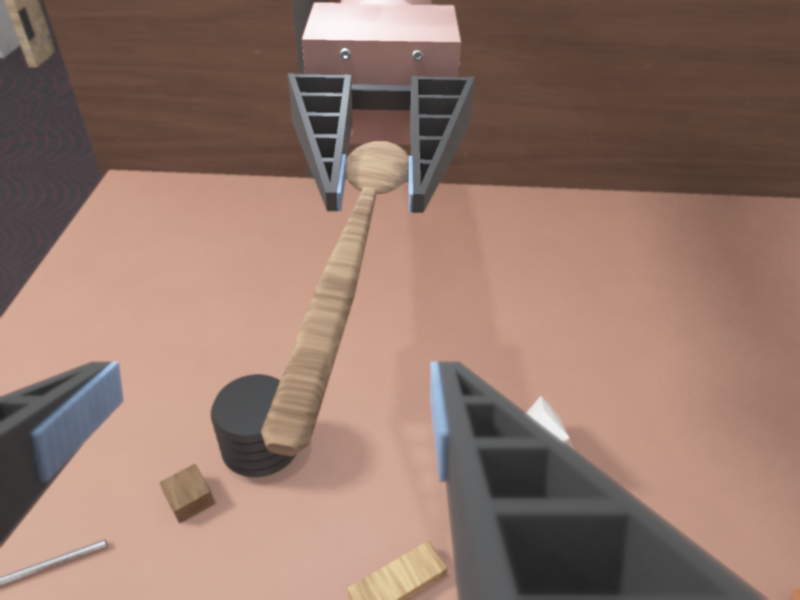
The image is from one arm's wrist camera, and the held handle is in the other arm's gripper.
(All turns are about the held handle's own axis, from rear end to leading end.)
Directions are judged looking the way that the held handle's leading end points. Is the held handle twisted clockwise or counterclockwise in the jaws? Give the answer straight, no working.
Counterclockwise
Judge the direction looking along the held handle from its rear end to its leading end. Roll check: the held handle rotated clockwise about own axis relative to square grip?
No
